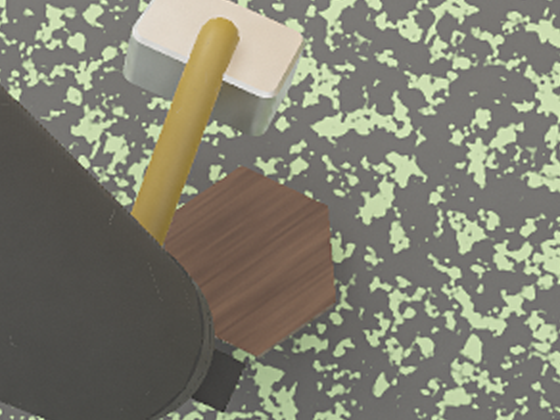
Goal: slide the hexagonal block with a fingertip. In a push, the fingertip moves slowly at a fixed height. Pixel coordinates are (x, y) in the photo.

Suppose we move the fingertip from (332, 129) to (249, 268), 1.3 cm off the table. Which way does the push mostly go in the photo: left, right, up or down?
down

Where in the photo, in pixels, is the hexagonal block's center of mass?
(250, 264)

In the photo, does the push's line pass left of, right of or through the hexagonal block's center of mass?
Through it

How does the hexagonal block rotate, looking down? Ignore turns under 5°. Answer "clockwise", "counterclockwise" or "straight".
straight
